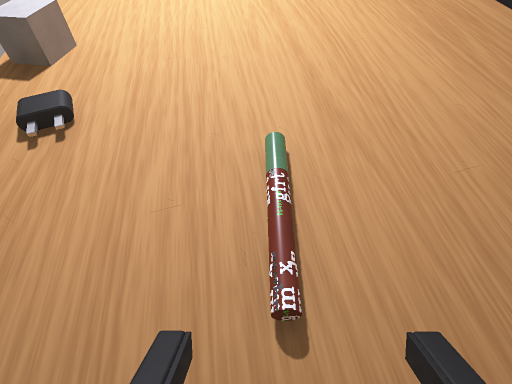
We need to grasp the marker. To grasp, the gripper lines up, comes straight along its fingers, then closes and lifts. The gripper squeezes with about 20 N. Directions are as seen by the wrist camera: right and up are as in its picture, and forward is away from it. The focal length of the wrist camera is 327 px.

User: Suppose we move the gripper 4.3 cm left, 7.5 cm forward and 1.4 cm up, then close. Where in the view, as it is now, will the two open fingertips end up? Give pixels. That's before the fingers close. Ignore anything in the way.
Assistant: (143, 261) and (271, 261)

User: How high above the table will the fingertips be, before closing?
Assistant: 0.9 cm

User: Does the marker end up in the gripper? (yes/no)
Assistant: no

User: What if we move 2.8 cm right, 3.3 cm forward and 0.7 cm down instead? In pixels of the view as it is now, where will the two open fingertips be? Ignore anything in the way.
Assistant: (266, 325) and (433, 326)

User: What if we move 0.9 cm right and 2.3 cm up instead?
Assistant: (218, 278) and (432, 278)
